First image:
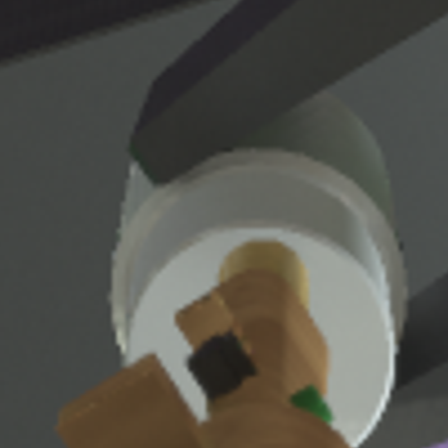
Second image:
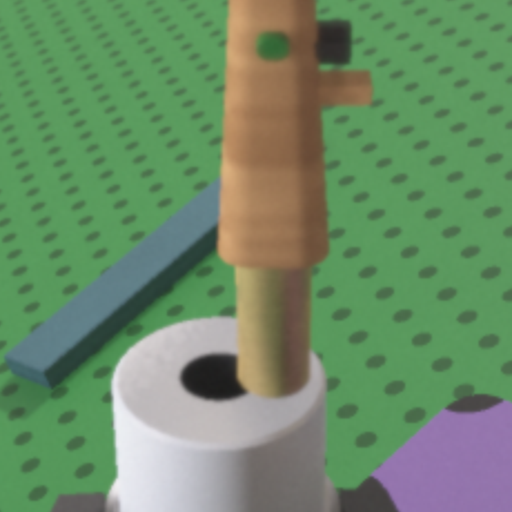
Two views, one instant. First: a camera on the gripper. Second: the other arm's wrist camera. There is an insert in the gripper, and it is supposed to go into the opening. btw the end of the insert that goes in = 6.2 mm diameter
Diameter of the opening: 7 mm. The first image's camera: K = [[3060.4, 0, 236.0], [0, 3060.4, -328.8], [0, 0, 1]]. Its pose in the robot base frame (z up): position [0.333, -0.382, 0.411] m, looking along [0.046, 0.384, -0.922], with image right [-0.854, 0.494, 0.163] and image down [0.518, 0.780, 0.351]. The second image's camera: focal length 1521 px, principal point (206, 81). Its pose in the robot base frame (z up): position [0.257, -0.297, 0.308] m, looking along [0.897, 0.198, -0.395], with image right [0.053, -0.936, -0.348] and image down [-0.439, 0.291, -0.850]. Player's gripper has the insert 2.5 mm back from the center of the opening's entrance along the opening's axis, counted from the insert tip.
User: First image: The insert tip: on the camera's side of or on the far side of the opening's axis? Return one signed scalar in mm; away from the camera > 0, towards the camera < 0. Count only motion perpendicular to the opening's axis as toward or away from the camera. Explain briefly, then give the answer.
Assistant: The first image: tip at (262, 282), opening at (258, 356)
The second image: tip at (274, 376), opening at (219, 376)
Let g be the gap along the axis, d the offset away from the first image's camera, and s the offset to the right in the first image
s ≈ 0.3 mm
In the first image it looks -4.9 mm out along the axis: 0.29 g + 0.96 d = -4.9
In the second image it looks -0.1 mm out along the axis: 0.8 g + 0.34 d - 0.49 s = -0.1
Solving: g = 2.6 mm, d = -5.9 mm
Answer: -5.9

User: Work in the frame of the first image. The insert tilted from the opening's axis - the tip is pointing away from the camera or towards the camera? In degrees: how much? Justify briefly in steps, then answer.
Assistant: If it were straight, the insert would be seen about 16° from end-on
It's seen about 16° from end-on
Its tail end leans 16 - 16 = 0°
Answer: 0°

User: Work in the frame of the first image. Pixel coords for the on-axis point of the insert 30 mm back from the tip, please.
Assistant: (263, 424)

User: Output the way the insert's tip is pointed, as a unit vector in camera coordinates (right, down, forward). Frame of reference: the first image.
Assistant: [0.01, -0.08, 1.00]

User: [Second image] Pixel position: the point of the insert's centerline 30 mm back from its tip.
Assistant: (272, 58)

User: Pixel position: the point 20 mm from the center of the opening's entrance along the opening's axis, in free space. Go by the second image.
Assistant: (214, 178)

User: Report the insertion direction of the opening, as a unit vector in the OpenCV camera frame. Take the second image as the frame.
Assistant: [0.02, 0.90, 0.44]

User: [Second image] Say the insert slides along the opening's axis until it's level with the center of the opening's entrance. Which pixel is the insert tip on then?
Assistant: (274, 400)

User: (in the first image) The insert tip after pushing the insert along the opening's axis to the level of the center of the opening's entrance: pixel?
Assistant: (262, 272)

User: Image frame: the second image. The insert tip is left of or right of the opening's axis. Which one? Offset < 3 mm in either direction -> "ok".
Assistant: Right

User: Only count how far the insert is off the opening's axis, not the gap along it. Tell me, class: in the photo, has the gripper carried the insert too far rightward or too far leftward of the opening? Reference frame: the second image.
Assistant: It has carried it too far rightward.
